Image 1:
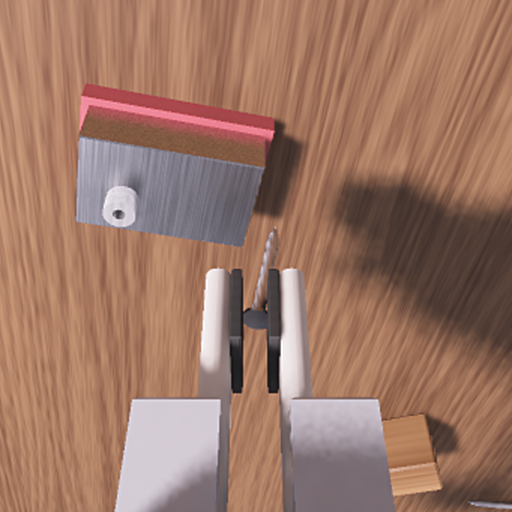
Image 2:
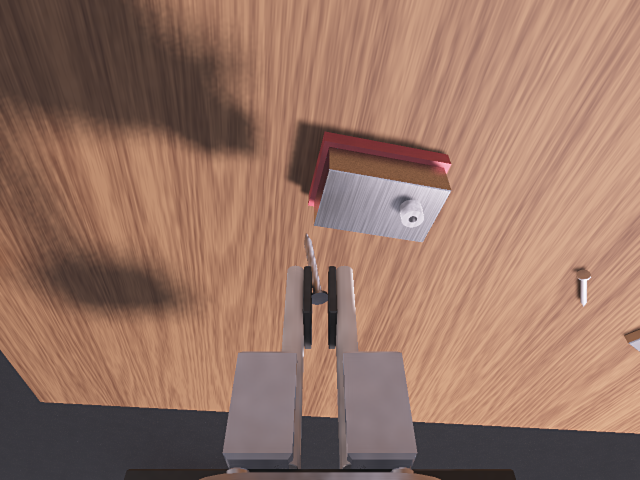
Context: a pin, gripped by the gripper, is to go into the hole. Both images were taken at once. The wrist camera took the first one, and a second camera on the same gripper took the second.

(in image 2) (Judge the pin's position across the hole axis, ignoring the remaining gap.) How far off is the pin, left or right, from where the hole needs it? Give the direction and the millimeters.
42.2 mm left
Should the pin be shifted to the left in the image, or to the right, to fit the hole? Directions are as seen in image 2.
It should be shifted to the right.
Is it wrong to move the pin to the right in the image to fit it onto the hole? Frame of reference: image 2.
No
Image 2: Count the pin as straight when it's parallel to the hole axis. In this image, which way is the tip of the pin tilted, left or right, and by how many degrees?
Left, 9 degrees
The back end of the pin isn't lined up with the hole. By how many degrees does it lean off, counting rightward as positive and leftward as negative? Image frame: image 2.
+9°
